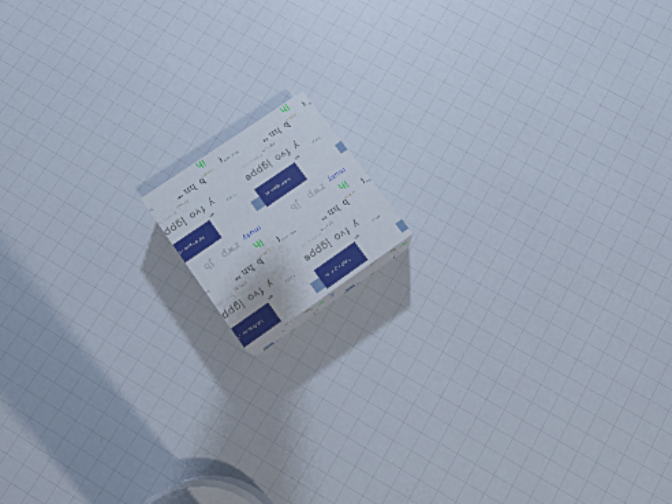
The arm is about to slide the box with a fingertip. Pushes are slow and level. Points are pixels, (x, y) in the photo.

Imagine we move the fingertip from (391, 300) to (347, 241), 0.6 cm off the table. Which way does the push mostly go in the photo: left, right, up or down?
up

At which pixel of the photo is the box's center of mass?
(279, 223)

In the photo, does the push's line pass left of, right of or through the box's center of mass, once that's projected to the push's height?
Right of it

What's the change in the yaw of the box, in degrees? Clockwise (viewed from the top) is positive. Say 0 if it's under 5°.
-12
